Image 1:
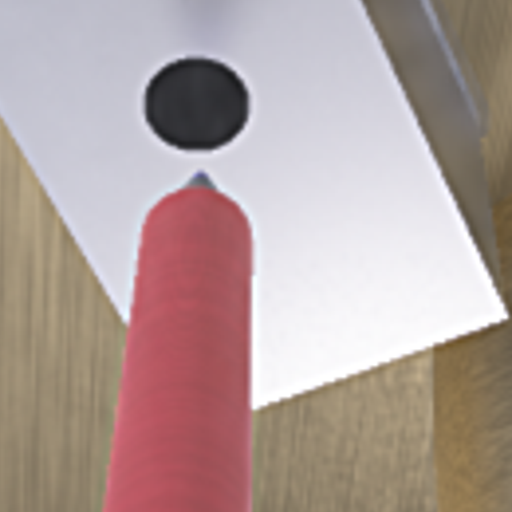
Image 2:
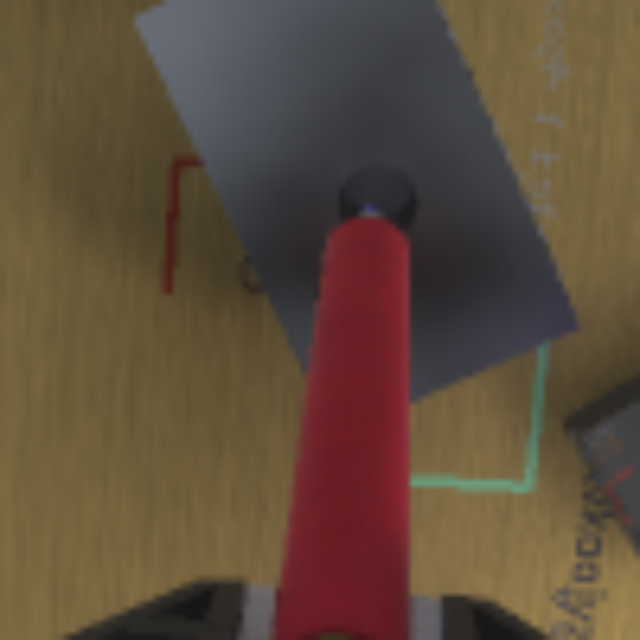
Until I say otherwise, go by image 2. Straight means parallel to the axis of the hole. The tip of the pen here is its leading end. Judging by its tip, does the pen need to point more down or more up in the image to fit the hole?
down

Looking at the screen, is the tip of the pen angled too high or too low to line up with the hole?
Too high

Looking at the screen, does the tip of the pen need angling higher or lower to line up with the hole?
Lower

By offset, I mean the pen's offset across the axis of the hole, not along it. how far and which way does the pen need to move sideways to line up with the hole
1 mm right

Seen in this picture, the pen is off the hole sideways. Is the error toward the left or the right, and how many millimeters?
Toward the left, 1 mm

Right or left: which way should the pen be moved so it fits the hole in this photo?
right
